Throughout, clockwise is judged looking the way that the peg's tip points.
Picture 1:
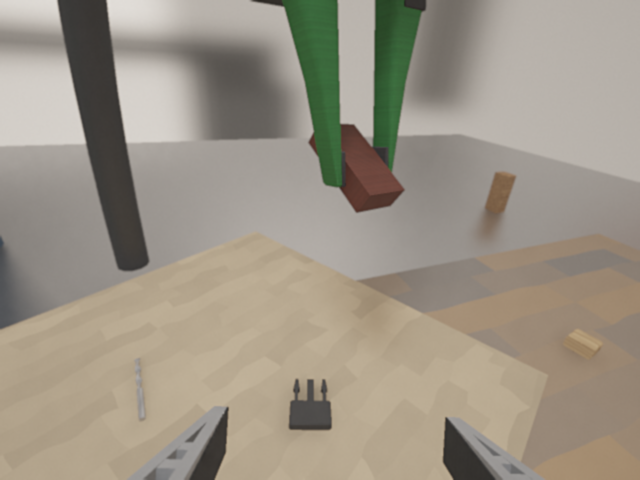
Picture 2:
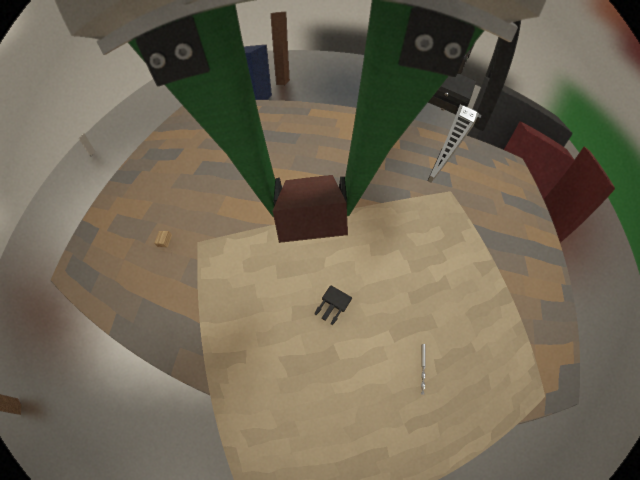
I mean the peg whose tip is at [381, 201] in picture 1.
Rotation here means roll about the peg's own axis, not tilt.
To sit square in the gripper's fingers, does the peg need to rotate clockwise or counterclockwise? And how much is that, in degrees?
Clockwise, 5.2°
